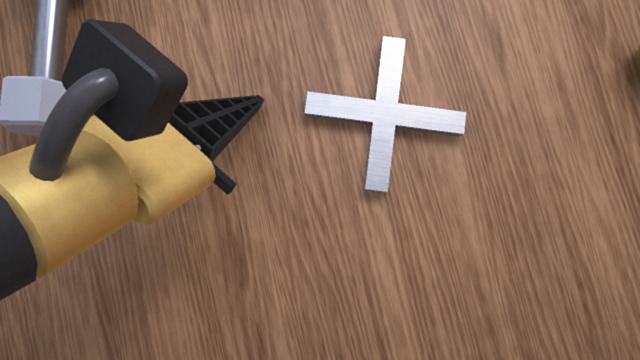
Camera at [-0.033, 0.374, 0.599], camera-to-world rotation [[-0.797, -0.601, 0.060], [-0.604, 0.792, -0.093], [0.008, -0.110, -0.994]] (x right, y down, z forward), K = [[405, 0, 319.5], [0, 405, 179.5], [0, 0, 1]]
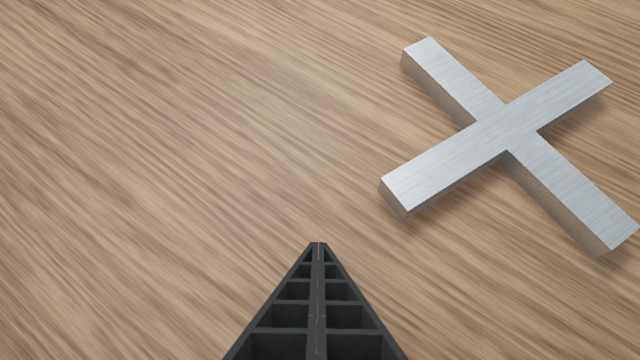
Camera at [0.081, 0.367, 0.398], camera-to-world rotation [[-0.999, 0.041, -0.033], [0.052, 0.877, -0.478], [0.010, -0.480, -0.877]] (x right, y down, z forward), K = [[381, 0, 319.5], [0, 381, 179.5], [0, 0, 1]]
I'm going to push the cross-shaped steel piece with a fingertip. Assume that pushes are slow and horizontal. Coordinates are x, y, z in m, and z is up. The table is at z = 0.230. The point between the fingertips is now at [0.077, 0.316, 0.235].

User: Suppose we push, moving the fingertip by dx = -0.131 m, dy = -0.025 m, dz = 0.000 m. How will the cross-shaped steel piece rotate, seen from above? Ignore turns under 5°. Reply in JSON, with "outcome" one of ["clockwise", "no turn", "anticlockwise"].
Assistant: {"outcome": "anticlockwise"}

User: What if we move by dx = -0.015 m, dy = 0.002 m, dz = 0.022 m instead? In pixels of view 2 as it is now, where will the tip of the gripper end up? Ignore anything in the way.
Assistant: [357, 240]

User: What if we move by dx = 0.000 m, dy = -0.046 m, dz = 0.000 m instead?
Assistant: [313, 166]

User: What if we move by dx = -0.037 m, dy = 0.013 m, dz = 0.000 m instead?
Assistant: [405, 279]

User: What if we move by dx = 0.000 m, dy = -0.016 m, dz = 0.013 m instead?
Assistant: [316, 209]
